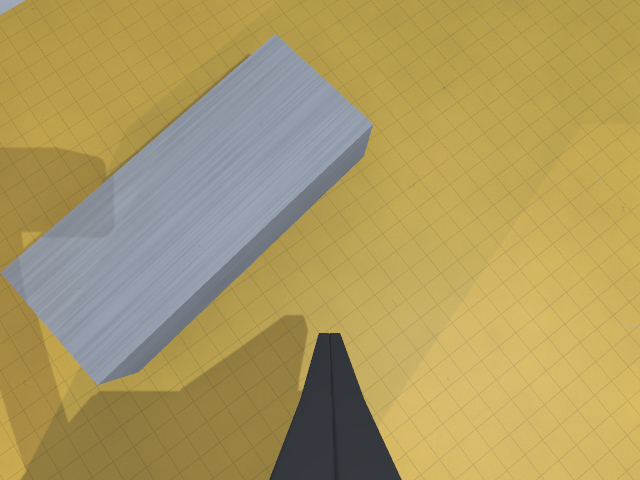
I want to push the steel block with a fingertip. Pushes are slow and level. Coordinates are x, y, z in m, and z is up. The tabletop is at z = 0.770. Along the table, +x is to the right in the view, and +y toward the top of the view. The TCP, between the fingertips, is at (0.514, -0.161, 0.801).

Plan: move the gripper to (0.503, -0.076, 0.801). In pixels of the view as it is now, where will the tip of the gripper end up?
(303, 135)

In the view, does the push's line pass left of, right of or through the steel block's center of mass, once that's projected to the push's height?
Right of it

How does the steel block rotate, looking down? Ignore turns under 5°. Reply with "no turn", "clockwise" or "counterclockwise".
counterclockwise
